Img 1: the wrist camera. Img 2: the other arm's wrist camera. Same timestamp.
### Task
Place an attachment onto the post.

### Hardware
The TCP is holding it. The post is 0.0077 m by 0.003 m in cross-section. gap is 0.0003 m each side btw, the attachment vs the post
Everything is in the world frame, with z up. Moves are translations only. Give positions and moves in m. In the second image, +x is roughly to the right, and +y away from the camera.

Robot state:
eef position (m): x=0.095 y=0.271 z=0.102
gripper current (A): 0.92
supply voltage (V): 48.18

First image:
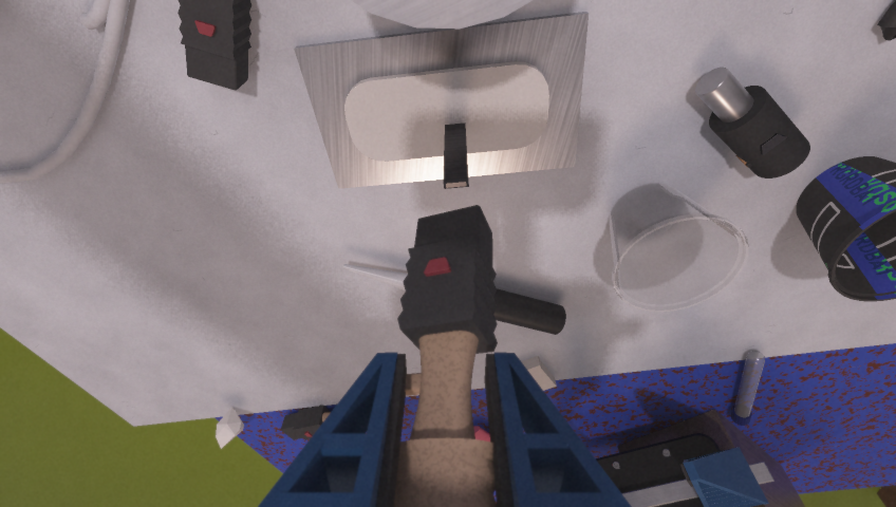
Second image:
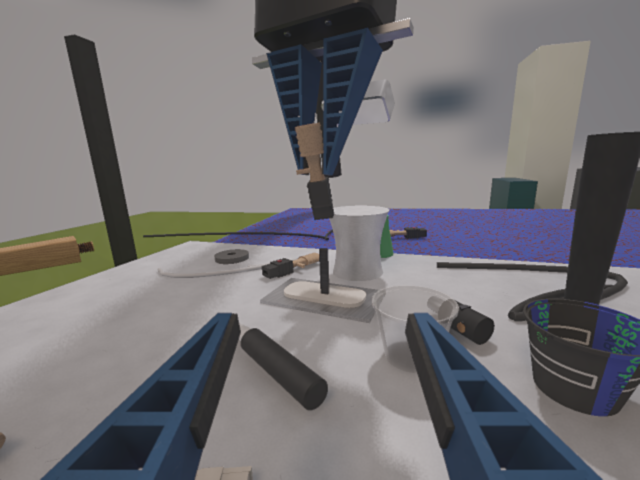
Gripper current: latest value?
0.92 A
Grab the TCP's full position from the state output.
x=0.095 y=0.271 z=0.102
